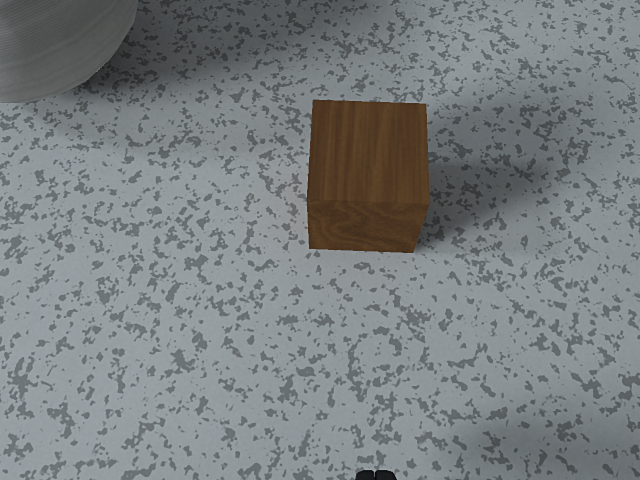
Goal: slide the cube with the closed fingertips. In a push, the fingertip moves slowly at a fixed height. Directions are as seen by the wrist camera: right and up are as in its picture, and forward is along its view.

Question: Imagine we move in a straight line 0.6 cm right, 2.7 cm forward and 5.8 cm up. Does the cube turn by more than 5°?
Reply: Yes

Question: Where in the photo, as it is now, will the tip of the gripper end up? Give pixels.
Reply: (389, 185)
